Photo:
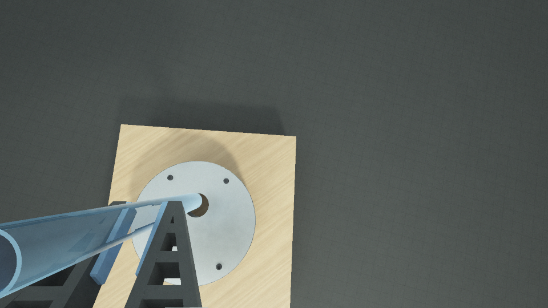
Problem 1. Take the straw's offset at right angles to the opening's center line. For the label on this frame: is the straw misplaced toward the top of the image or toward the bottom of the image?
Top
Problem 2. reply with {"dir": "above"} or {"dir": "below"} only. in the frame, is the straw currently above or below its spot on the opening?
{"dir": "above"}
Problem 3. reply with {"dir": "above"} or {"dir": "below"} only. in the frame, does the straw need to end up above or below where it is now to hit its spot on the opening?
{"dir": "below"}
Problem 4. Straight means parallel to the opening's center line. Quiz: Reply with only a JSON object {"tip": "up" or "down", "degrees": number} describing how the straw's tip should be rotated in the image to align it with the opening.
{"tip": "down", "degrees": 4.4}
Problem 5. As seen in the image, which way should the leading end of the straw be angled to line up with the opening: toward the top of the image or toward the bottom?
bottom
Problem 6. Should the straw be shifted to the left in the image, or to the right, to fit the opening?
It should be shifted to the left.
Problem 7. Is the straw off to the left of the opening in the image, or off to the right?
It's off to the right.
